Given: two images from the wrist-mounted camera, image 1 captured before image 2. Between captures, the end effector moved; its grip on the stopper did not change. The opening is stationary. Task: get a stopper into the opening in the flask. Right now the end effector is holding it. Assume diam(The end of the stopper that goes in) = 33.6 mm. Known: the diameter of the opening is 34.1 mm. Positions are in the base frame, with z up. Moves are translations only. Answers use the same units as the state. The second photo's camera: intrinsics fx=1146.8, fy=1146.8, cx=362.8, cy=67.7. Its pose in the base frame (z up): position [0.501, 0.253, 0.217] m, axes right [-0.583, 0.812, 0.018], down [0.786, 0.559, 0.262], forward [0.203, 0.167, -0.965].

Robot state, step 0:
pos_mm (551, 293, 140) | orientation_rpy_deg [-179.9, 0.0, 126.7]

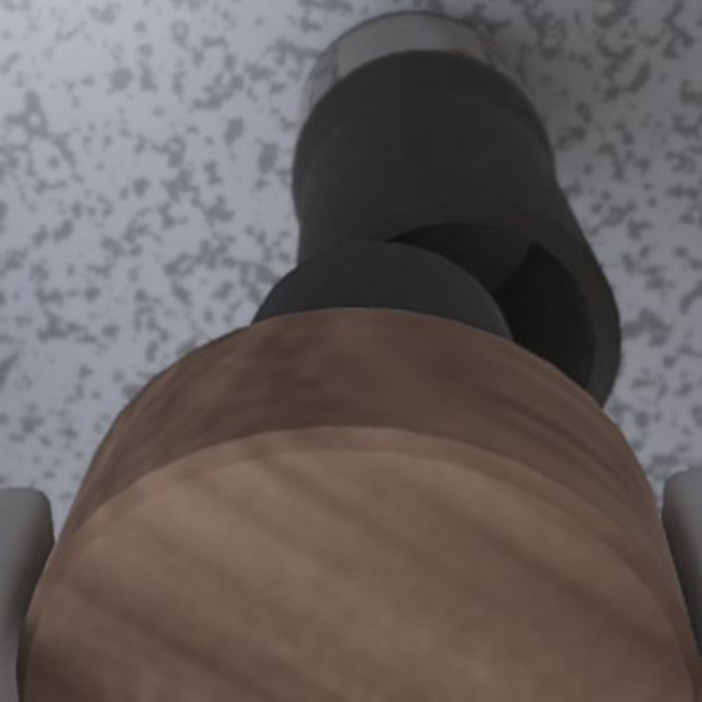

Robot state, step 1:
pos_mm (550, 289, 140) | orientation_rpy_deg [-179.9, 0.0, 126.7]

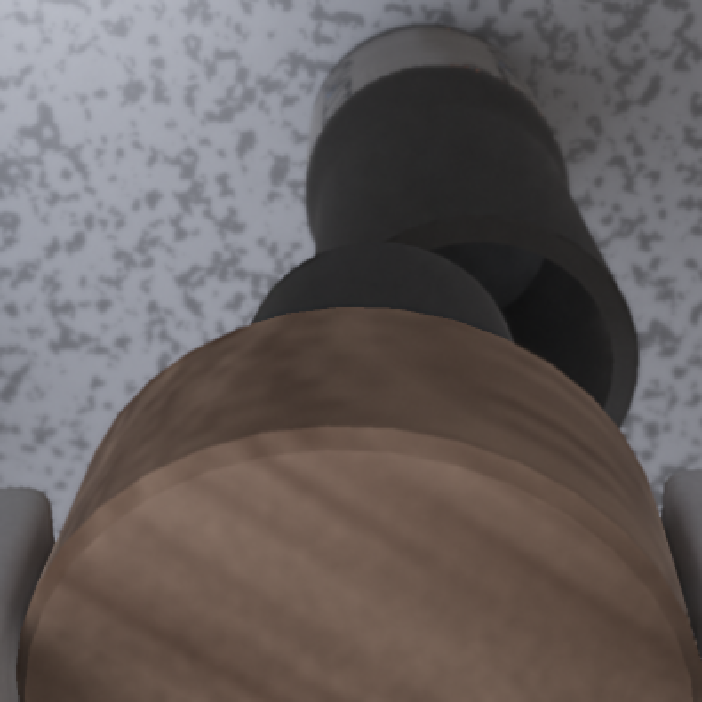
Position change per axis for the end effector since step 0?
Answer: (-1, -4, 0)
